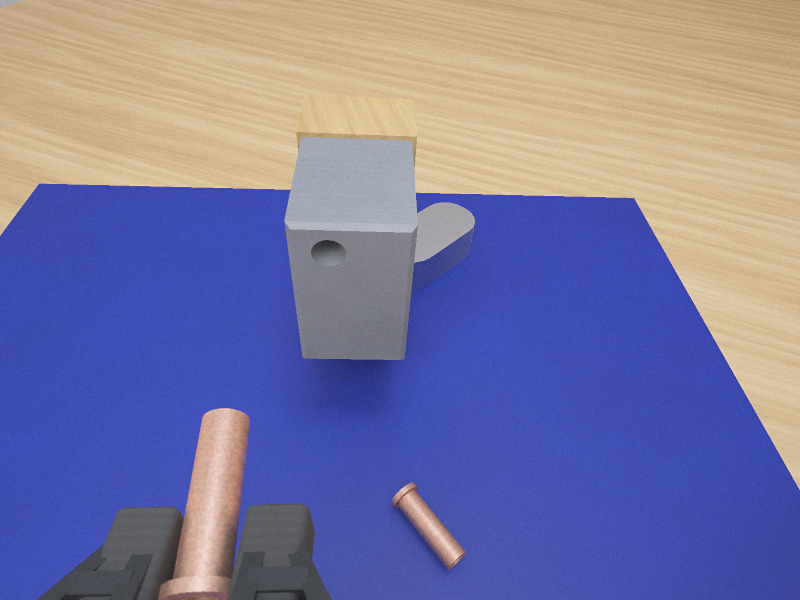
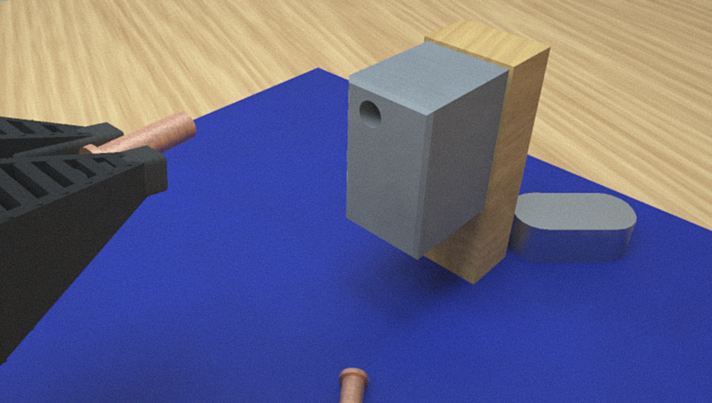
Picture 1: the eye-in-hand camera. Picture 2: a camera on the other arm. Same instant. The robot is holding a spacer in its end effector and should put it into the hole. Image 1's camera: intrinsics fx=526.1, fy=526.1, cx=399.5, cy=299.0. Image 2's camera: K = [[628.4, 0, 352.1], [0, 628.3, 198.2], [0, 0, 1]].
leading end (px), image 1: (226, 420)
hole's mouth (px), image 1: (328, 253)
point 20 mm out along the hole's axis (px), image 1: (323, 303)
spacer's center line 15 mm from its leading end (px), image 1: (214, 501)
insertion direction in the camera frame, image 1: [-0.02, -0.73, 0.68]
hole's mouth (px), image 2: (370, 114)
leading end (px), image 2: (186, 124)
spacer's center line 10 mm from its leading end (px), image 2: (157, 137)
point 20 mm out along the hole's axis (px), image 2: (329, 134)
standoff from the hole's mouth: 64.4 mm
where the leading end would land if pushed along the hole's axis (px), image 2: (342, 59)
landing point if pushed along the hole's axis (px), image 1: (275, 207)
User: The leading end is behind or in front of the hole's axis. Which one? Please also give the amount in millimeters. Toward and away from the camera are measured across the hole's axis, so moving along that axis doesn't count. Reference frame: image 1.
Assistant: 13.0 mm in front
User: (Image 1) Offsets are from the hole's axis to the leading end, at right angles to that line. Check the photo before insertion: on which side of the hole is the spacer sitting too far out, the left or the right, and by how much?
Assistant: The left, 16.4 mm
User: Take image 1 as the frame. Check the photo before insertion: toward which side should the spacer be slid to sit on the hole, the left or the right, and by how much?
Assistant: The right, 16.4 mm
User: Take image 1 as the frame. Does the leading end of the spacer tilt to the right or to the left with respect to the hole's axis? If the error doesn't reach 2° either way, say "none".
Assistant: left
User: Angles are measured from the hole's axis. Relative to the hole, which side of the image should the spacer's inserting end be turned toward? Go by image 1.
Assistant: Right
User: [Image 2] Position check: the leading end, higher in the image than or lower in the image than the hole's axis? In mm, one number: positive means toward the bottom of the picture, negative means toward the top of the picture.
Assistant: -20.9
